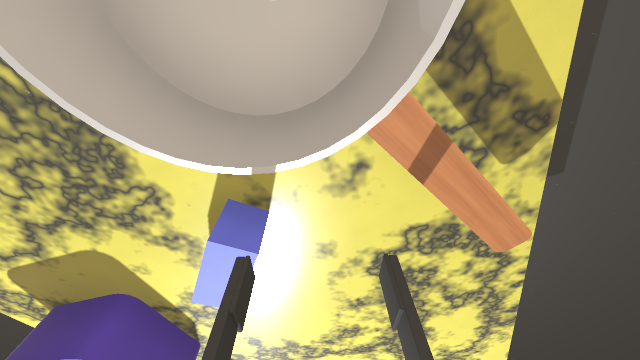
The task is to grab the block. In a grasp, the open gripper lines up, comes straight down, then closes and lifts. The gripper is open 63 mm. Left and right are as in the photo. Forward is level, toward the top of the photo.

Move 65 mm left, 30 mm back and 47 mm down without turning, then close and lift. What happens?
It's held firmly, and lifts cleanly.

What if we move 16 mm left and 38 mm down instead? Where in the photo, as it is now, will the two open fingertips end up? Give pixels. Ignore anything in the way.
(240, 214) and (340, 213)

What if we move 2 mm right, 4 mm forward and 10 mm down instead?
(260, 244) and (381, 243)

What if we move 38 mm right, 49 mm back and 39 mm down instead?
(326, 261) and (409, 260)

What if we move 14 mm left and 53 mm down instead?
(249, 199) and (341, 198)

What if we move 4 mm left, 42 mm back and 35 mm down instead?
(267, 260) and (355, 259)

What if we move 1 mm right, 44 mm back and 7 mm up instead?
(264, 325) and (374, 324)

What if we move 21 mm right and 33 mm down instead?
(300, 219) and (402, 218)
